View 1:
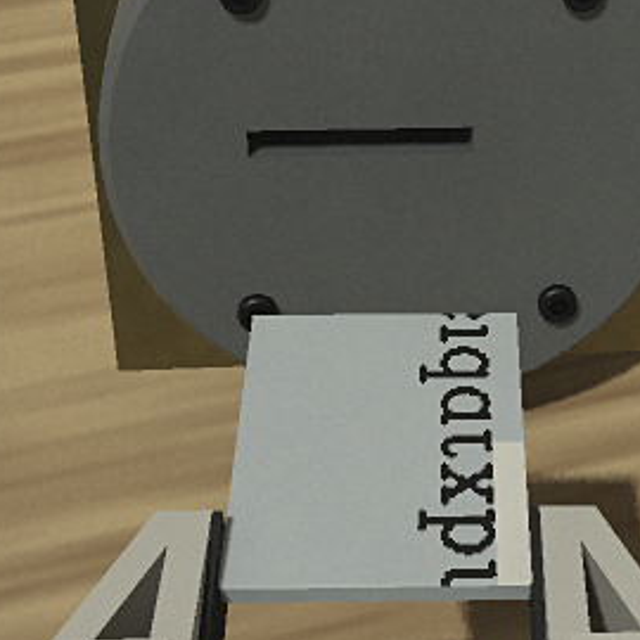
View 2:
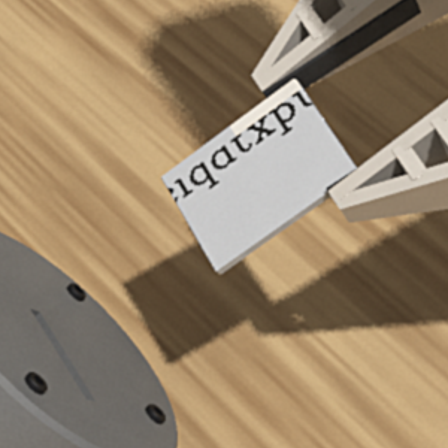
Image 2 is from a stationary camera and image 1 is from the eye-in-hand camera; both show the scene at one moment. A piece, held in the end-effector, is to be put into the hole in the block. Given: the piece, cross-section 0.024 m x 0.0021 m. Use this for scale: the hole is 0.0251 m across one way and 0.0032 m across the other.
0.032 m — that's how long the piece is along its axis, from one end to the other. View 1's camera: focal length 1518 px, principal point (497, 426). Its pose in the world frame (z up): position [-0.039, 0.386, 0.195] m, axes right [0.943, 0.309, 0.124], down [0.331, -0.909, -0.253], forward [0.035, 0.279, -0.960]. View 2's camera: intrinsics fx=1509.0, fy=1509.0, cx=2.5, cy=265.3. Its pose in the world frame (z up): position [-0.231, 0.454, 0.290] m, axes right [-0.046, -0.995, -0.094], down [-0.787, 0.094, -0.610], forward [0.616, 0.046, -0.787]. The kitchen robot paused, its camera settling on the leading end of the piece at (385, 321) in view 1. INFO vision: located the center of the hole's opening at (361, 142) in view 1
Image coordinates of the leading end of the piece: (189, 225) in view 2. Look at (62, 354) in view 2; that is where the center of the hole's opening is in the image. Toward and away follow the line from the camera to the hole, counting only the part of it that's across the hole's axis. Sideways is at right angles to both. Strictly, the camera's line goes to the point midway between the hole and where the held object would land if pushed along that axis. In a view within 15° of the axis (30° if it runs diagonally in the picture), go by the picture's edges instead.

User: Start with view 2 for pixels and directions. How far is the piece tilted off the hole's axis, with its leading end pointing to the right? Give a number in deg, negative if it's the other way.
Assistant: -10
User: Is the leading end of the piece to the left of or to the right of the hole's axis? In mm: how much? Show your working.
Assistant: Leading end at (189, 225), hole at (62, 354)
Gap along the axis ≈ 37.5 mm
Pushed straight in, it lands at (63, 355)
Its miss has a component of 2.2 px to the right
Scale that way ≈ 4.98 px/mm
Offset = 2.2 / 4.98 = 0.4 mm
So: right, 0.4 mm
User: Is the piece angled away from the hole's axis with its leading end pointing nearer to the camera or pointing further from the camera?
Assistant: nearer
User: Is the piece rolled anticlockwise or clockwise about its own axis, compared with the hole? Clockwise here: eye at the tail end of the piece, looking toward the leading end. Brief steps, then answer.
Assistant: Across its leading end, its midline runs from (162, 179) to (217, 273)
Matched to the hole, that would run from (164, 180) to (216, 272)
So it's rolled about 3° anticlockwise
So: anticlockwise
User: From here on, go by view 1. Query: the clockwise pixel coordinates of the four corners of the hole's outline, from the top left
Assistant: (246, 131), (473, 127), (472, 153), (248, 157)
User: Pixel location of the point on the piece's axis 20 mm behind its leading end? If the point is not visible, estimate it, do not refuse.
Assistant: (379, 480)
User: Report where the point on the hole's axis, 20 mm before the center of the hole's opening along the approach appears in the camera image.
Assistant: (374, 227)
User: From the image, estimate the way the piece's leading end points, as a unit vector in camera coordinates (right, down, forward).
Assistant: [-0.03, -0.70, 0.71]
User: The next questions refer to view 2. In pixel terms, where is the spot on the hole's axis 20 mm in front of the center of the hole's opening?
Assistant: (127, 286)
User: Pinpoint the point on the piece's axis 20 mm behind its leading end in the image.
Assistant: (274, 163)
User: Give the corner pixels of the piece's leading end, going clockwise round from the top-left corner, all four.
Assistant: (160, 177), (165, 181), (220, 274), (215, 271)
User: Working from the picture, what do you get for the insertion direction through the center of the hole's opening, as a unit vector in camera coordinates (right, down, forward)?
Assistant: [-0.63, 0.69, 0.35]
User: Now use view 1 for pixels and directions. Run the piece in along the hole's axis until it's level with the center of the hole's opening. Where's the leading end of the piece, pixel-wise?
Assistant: (358, 144)
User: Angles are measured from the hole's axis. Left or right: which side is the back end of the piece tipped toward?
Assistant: Left
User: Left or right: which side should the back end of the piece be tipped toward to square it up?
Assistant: Right
